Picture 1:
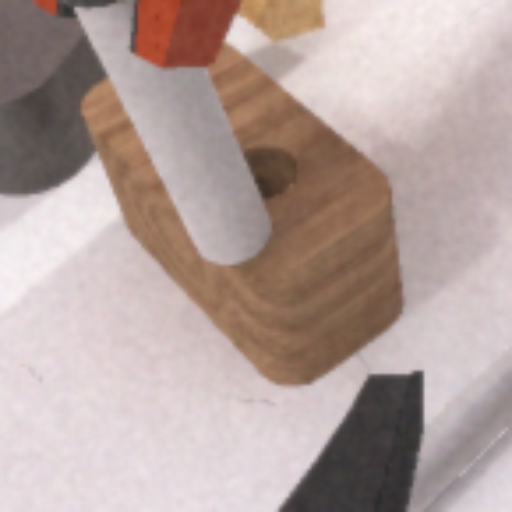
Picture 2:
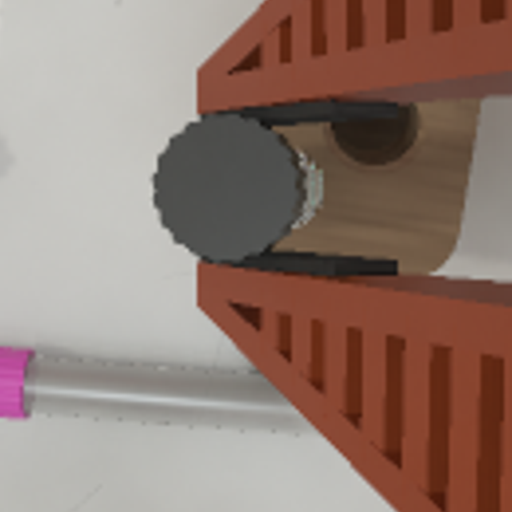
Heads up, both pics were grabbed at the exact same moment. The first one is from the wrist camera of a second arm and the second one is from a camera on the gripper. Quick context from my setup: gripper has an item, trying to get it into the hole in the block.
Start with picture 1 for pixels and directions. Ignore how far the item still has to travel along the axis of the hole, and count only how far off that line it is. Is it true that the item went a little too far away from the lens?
No
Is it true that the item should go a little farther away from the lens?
Yes
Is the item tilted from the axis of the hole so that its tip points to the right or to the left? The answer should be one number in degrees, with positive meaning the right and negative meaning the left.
7
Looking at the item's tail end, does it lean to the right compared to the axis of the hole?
no
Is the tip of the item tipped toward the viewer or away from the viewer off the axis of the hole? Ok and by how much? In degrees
toward, 3°
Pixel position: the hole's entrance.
(257, 167)
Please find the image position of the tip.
(236, 238)
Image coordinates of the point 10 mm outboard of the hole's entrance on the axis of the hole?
(246, 120)
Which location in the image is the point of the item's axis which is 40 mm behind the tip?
(133, 19)
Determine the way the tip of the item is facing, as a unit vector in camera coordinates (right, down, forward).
[0.13, 0.69, 0.71]
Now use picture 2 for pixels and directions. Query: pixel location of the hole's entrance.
(375, 122)
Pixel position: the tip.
(283, 187)
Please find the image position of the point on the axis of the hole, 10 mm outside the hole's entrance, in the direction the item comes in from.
(378, 127)
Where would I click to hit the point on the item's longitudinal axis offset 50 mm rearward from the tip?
(235, 187)
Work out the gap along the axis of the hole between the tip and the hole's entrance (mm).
0.8 mm
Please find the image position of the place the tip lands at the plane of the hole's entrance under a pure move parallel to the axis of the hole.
(283, 187)
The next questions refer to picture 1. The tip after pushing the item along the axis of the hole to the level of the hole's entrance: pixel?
(237, 241)
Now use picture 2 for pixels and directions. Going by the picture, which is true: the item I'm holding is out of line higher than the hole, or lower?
lower
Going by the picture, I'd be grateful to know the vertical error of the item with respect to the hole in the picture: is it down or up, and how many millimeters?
Down, 9.0 mm
